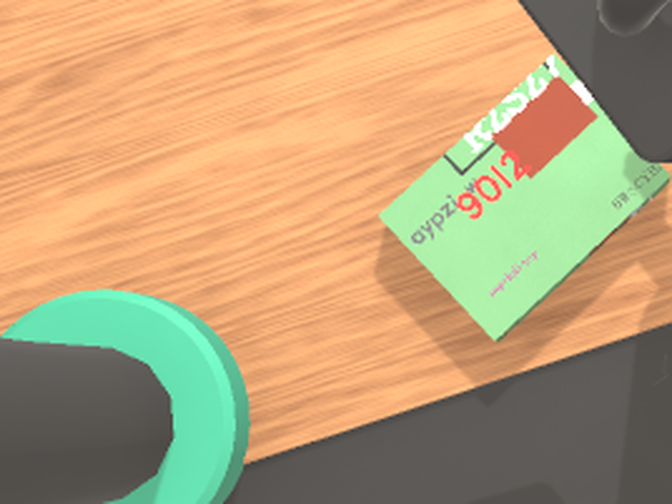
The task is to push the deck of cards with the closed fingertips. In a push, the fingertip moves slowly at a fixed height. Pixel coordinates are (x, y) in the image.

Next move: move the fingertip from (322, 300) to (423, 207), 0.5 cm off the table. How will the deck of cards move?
It slides, and turns clockwise by about 10° (seen from above).
